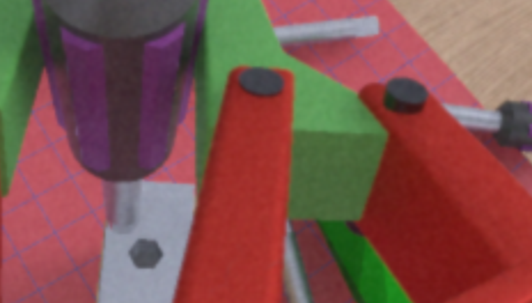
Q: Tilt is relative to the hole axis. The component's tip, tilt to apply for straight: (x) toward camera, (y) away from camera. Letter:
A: x
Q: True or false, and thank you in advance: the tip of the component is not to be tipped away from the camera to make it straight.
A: True
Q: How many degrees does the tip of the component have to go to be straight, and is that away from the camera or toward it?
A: 7.6°, toward the camera
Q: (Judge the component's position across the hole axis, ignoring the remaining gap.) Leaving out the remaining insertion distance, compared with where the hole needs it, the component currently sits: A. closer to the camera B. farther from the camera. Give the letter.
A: B
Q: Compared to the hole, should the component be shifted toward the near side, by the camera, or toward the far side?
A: Toward the near side, 5.9 mm.
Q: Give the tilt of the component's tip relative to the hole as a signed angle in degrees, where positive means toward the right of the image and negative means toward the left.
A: -1.8°
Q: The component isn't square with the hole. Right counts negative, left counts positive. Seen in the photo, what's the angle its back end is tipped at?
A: -1.8°
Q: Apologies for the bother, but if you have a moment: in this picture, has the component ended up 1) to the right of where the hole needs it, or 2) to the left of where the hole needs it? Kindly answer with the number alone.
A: 2
